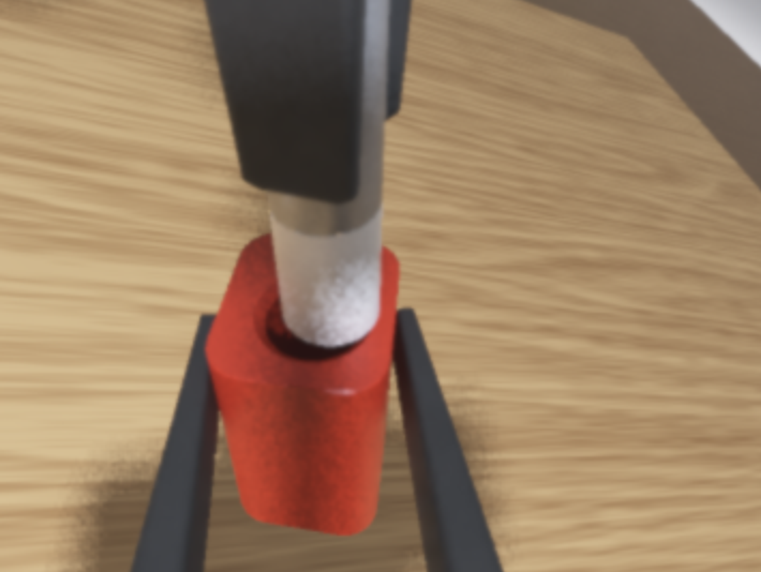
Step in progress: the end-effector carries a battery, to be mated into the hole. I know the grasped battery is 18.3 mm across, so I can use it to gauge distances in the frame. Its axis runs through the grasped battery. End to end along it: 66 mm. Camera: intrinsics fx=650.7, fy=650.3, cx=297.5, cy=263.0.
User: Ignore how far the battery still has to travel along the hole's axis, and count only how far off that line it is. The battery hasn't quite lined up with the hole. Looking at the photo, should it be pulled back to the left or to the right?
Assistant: It should be pulled back to the left.

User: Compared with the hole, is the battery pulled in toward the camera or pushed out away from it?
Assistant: Pushed out

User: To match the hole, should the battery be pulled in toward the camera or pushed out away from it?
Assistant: Pulled in

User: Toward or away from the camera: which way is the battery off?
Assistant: Away from the camera
